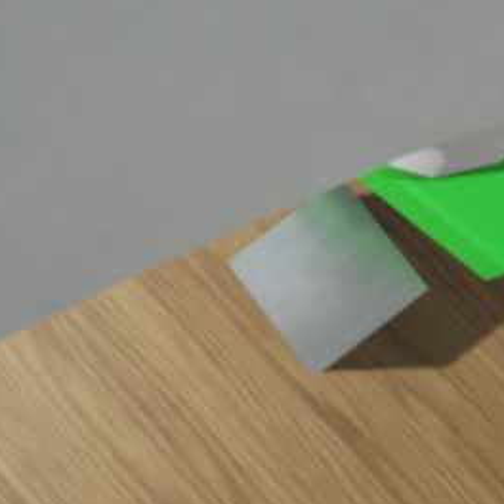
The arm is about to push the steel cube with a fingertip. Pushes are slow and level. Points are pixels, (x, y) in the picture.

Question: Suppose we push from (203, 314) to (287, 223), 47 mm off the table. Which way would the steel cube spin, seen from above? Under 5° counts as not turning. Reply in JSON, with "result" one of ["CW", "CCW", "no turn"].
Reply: {"result": "CW"}
